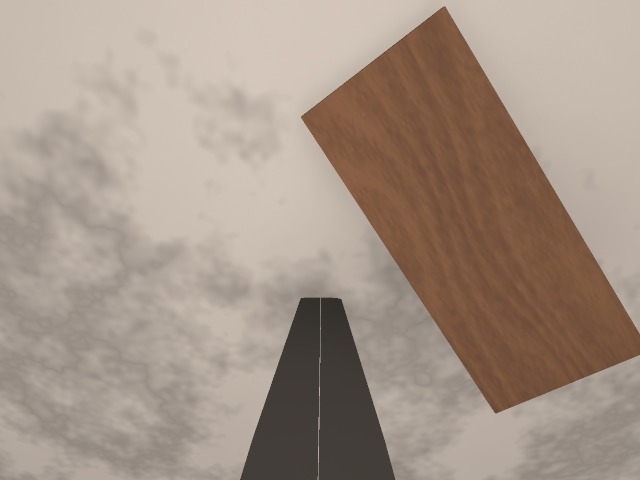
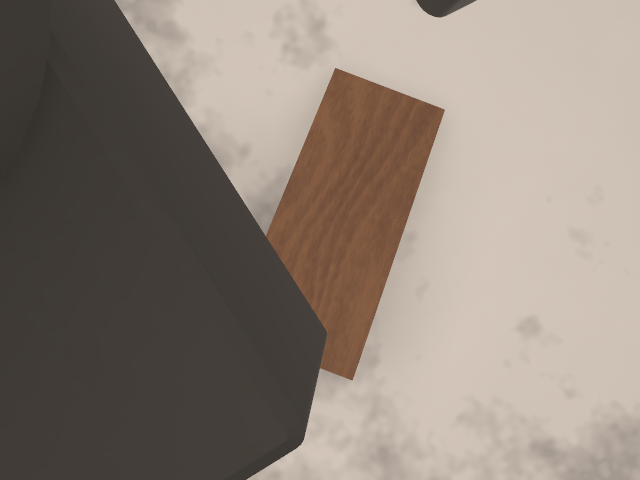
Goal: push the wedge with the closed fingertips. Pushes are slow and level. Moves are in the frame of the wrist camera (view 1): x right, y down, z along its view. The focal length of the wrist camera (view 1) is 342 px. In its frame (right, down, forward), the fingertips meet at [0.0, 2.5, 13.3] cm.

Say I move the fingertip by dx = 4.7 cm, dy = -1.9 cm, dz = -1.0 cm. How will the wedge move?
It slides along with almost no turn.
